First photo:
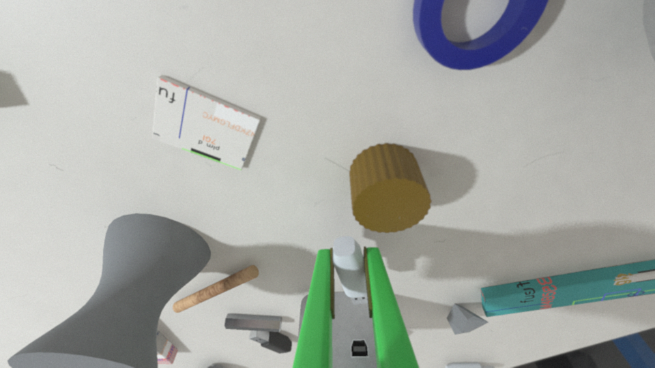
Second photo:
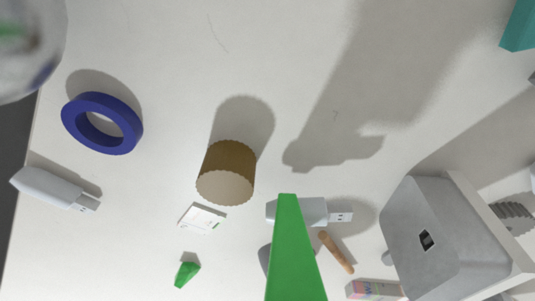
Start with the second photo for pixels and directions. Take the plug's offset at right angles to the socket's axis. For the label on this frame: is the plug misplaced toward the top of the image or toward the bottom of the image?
Top
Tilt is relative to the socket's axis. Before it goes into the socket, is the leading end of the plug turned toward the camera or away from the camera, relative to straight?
toward
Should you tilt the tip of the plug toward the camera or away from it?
away
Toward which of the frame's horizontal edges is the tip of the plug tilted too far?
Toward the top edge
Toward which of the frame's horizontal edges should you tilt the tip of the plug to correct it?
Toward the bottom edge
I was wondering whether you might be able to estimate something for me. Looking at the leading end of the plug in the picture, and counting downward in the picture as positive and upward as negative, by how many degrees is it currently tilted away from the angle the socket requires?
-4°
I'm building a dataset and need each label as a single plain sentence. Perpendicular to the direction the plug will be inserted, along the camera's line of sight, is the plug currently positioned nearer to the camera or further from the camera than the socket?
It is positioned further from the camera.
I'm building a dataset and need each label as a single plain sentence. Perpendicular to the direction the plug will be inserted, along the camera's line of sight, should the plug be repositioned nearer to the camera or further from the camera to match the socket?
It should be repositioned nearer to the camera.
